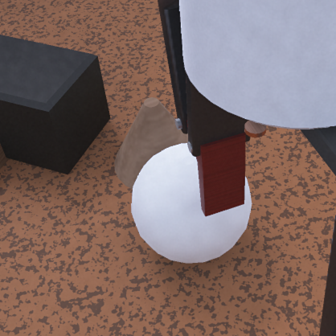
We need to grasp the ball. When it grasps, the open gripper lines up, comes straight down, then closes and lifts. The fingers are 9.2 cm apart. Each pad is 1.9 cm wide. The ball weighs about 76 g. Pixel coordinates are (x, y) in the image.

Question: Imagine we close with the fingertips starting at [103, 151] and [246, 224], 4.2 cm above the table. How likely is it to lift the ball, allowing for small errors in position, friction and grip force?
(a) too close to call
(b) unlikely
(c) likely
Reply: a
